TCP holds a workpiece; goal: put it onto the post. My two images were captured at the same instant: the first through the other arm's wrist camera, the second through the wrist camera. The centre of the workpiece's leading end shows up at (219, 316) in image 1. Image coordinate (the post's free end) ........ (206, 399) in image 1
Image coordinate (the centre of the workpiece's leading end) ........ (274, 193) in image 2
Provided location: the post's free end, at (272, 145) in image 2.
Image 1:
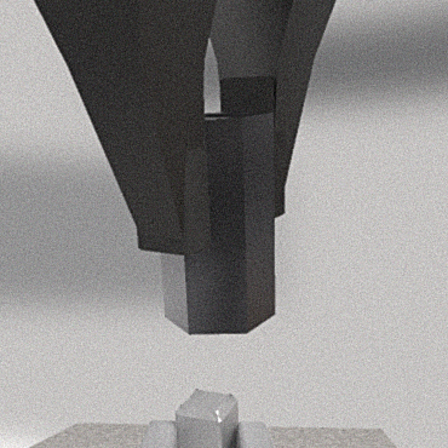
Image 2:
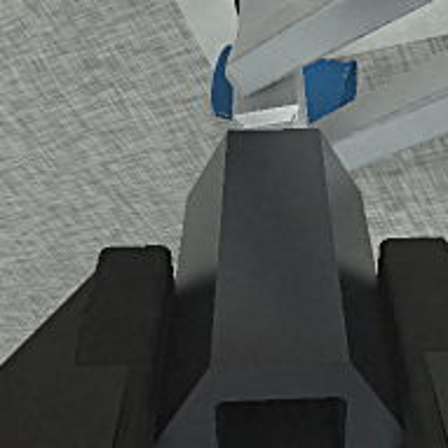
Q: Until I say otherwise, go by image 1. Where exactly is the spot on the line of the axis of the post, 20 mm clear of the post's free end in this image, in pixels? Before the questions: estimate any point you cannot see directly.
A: (202, 325)

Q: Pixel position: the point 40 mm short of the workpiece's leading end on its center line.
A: (212, 144)

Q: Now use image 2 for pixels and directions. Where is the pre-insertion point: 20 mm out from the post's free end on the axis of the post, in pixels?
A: (274, 208)

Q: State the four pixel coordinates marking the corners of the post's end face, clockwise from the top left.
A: (237, 125), (296, 115), (306, 164), (250, 174)

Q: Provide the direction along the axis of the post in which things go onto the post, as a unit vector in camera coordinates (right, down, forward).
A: [-0.07, -0.55, 0.83]

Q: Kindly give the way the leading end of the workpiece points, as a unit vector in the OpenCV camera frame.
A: [-0.07, -0.55, 0.83]

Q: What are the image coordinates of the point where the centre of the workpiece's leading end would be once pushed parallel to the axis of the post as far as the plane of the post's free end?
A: (272, 120)

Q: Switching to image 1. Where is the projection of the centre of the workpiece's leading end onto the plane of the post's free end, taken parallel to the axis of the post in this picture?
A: (223, 404)

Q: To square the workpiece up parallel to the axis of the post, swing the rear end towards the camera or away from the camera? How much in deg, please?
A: 0.0°

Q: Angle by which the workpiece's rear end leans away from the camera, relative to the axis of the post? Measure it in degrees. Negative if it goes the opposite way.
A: 0.0

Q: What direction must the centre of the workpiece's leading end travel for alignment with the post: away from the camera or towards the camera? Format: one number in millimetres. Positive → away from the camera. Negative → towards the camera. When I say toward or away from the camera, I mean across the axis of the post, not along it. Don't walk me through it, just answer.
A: 2.8

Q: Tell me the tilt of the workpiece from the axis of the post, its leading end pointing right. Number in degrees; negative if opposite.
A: 0.0

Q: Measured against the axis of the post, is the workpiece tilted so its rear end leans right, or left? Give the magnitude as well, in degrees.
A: 0.0°

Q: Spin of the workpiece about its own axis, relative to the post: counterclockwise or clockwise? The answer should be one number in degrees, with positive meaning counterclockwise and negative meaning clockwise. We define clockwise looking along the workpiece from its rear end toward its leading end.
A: -10.1

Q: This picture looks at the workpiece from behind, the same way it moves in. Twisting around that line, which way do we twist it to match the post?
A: Counterclockwise.

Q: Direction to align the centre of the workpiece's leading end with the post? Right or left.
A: Left
